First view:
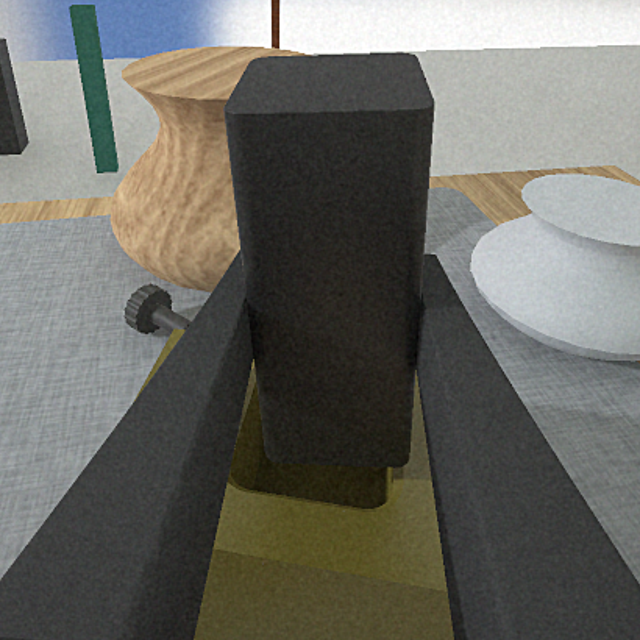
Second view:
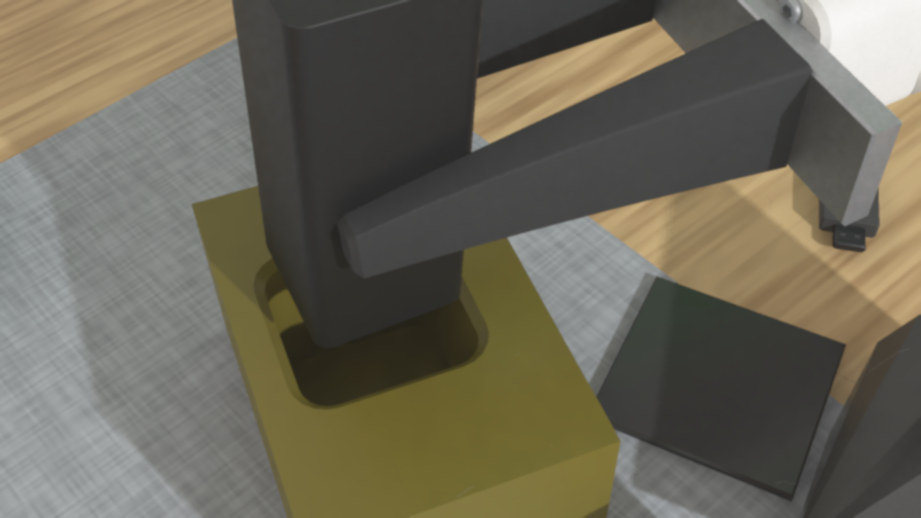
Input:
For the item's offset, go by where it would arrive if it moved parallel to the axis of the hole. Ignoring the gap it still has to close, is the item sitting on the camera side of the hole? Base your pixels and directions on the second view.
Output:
No
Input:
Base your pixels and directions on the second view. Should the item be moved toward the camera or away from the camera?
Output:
toward the camera
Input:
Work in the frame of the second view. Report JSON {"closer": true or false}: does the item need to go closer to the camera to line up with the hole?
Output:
{"closer": true}
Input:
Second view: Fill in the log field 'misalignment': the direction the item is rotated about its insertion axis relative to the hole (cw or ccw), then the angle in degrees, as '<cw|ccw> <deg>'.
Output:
ccw 5
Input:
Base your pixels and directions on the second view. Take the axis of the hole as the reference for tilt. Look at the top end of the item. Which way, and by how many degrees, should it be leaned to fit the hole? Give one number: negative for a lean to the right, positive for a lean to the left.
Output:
+3°
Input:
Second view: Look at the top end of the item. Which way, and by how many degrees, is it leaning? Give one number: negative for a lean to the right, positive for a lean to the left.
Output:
-3°
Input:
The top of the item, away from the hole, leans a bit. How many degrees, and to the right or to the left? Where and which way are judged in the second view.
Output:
3° to the right
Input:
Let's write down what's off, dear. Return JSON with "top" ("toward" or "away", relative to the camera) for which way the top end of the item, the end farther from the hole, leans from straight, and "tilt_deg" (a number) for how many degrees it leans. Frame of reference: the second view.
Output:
{"top": "toward", "tilt_deg": 3}
